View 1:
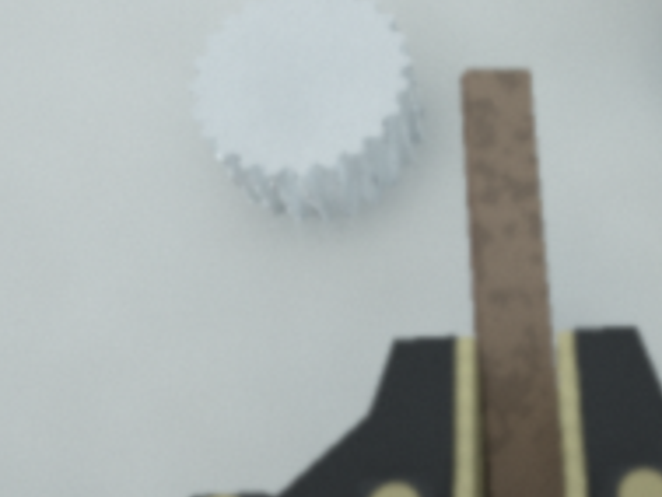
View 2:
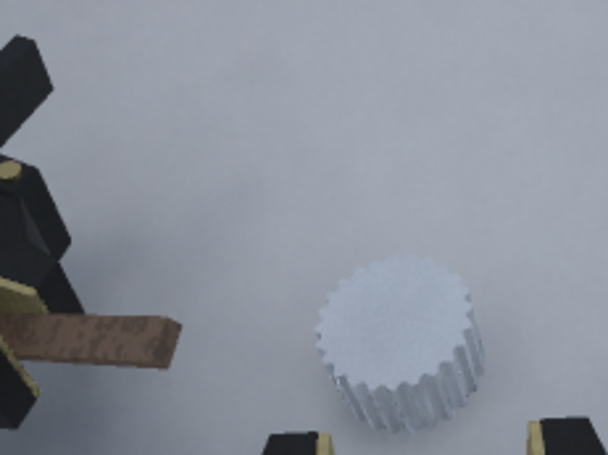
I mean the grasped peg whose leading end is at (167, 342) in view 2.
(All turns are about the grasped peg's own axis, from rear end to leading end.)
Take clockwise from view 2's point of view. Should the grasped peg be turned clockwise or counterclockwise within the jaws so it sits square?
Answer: clockwise
